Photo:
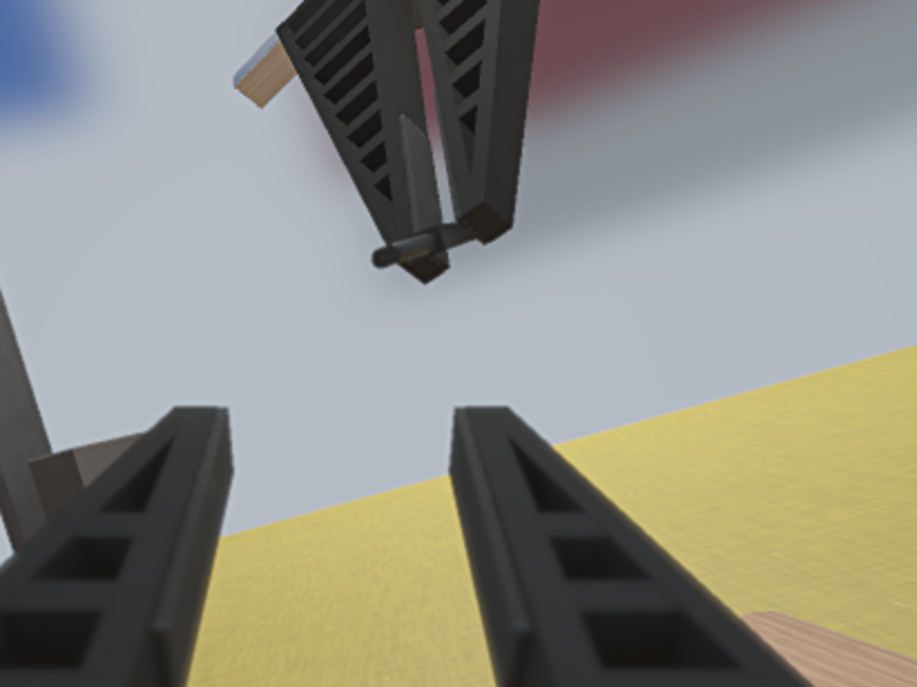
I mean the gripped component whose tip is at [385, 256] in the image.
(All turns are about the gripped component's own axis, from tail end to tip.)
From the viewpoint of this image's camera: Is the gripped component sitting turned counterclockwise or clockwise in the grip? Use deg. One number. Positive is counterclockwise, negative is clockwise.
-13.1

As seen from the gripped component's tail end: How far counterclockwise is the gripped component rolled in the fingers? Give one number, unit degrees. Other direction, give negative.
13.1
